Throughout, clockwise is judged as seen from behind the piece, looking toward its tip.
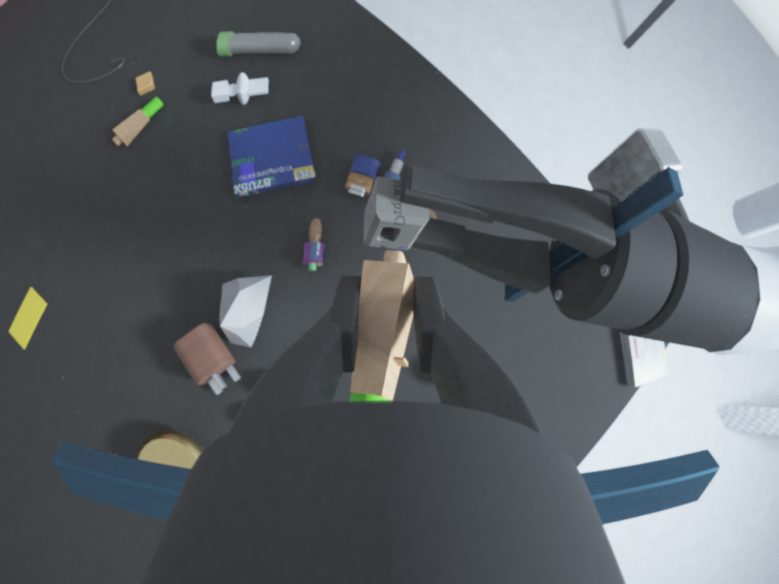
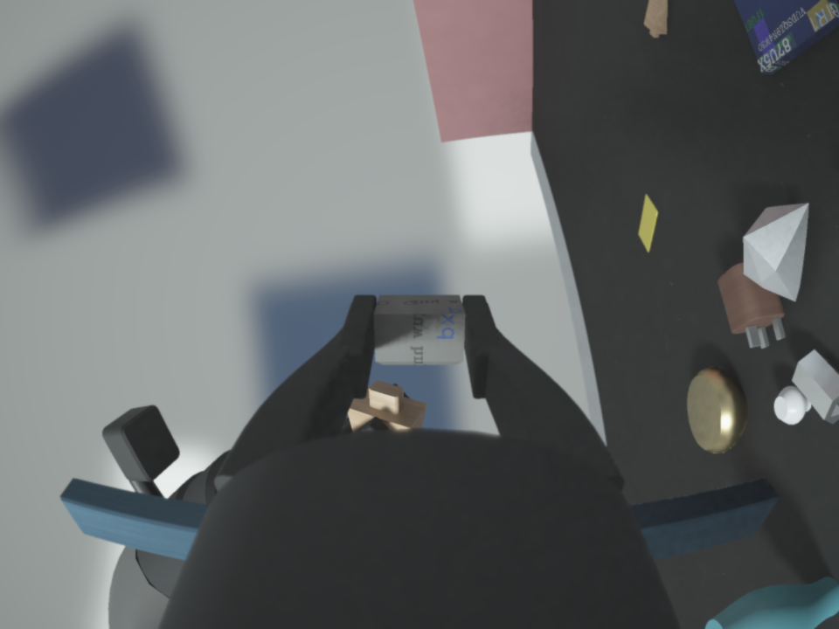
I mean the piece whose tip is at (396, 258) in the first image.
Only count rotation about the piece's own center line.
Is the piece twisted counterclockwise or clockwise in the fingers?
counterclockwise
